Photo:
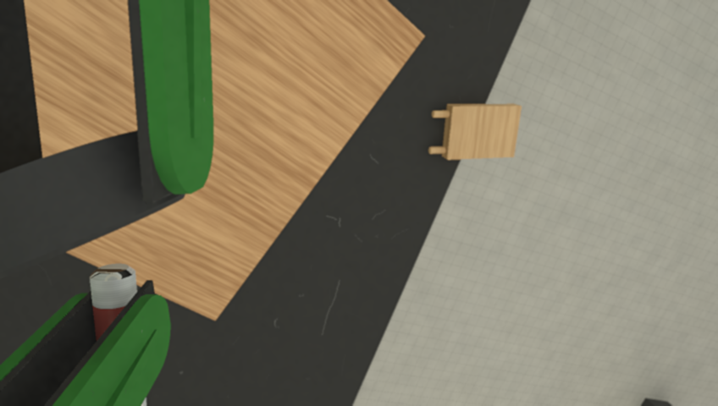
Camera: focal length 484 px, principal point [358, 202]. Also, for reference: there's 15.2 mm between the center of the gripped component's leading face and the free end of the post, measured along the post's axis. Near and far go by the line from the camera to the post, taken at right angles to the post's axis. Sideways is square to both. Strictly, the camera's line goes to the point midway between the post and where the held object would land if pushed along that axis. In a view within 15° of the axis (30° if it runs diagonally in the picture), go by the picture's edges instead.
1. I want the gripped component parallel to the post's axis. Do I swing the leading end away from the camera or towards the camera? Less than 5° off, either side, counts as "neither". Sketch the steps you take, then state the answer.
If it were straight, the gripped component would be seen about 75° from end-on
It's seen about 88° from end-on
Its rear end leans 88 - 75 = 13° away from the camera, so its leading end points towards the camera
So: away
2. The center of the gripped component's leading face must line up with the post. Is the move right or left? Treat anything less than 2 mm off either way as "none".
right
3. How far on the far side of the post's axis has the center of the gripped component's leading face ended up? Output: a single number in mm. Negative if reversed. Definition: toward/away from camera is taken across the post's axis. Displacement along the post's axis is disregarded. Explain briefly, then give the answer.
Leading end at [90, 236], post at [112, 268]
Gap along the axis ≈ 15.2 mm
Pushed straight on, it lands at [99, 326]
Its miss has a component of 54.2 px towards the camera
Scale that way ≈ 1.85 px/mm
Offset = 54.2 / 1.85 = 29.3 mm
So: -29.3
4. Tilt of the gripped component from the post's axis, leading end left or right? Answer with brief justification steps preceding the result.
Leading end at [90, 236]
10 mm back along its center line: [59, 178]
If it were straight, that would be at [84, 173]
The difference has a component of 25.4 px left
At about 7.57 px/mm, that's 25.4 / 7.57 = 3.4 mm
Its rear end leans asin(3.4 / 10) = 20° that way, so its leading end points right
So: right
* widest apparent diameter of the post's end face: 33 px
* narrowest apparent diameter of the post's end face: 9 px
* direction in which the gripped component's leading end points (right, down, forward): [0.37, 0.91, 0.18]
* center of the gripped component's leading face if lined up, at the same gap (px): [106, 200]
